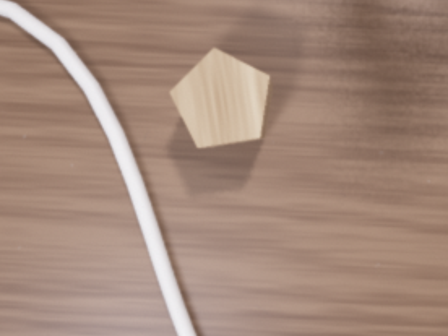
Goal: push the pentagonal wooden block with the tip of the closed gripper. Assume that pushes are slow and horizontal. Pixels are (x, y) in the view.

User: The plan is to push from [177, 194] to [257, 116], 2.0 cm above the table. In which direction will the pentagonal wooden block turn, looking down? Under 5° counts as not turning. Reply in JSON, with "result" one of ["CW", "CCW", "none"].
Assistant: {"result": "CCW"}
